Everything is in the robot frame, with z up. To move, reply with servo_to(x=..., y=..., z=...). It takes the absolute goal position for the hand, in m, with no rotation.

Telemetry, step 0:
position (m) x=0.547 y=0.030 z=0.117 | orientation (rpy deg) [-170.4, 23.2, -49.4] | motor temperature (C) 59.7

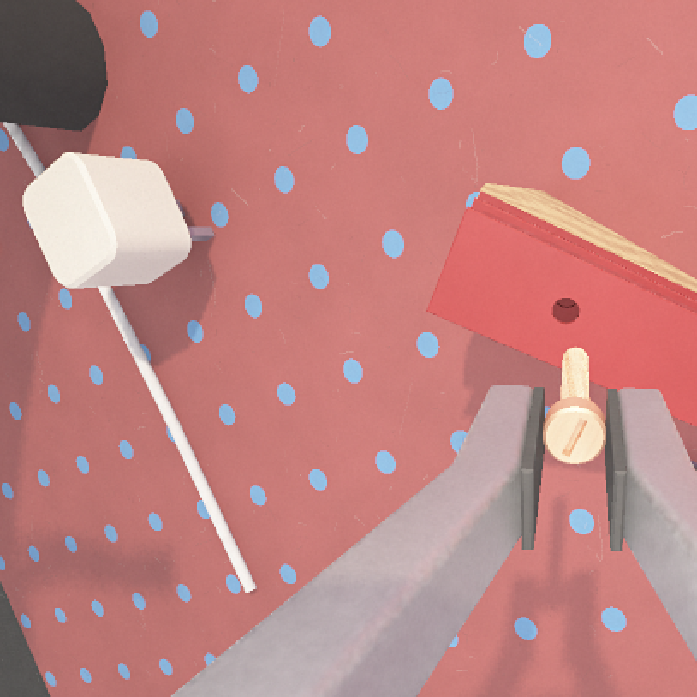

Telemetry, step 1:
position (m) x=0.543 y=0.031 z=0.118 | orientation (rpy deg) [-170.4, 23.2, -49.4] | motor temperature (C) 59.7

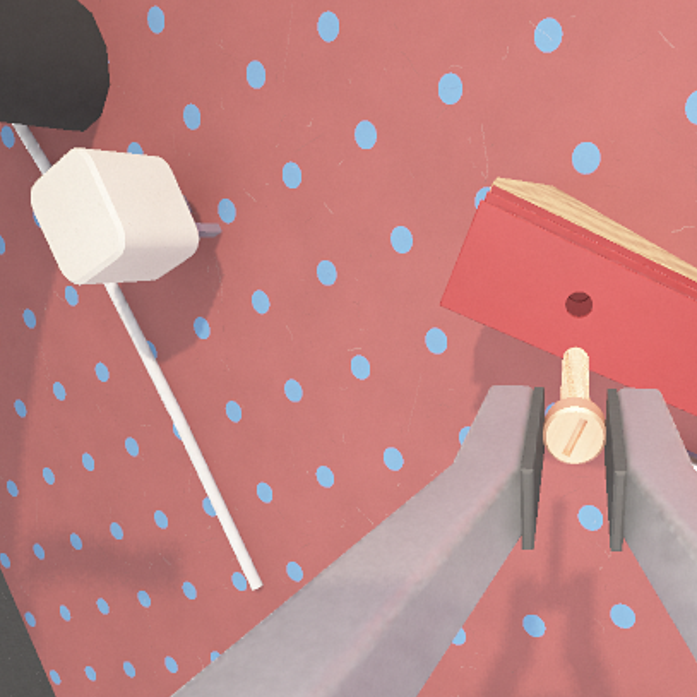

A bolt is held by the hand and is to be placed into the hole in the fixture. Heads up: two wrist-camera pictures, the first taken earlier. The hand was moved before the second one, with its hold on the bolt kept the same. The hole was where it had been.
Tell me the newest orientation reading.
[-170.4, 23.2, -49.4]
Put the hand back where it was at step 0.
servo_to(x=0.547, y=0.030, z=0.117)
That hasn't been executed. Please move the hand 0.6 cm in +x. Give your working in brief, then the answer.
Now at x=0.543 y=0.031 z=0.118
Move by x=0.006 y=0.000 z=0.000
x: 0.543 + 0.006 = 0.549
y: 0.031 + 0.000 = 0.031
z: 0.118 + 0.000 = 0.118
Answer: servo_to(x=0.549, y=0.031, z=0.118)
